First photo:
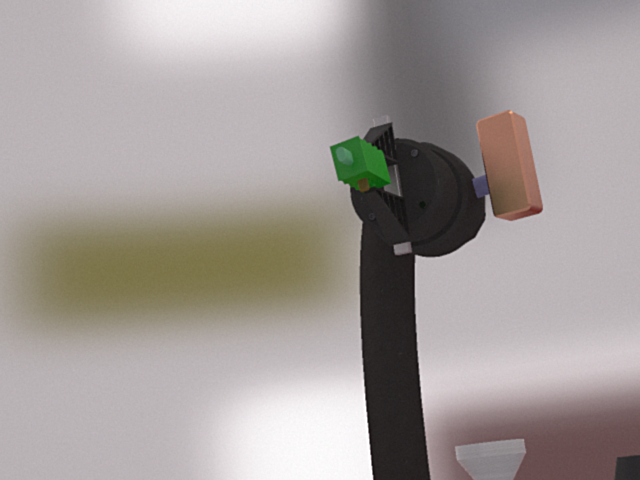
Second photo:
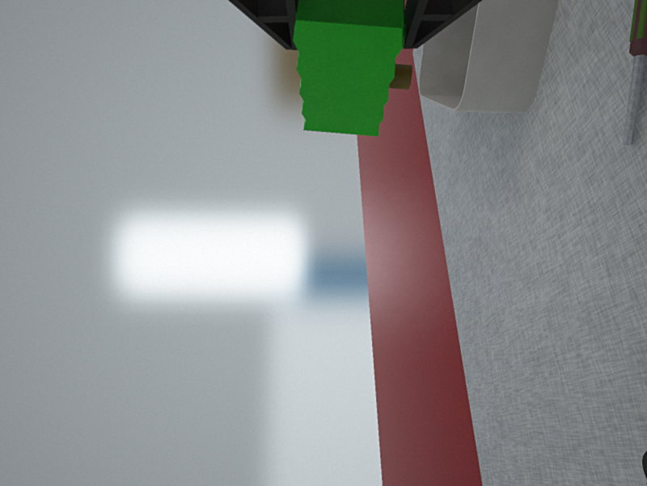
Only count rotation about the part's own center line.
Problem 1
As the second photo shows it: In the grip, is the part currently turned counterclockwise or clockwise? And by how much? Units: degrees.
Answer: clockwise, 6°
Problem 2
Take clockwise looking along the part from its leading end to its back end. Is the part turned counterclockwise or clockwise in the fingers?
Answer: counterclockwise
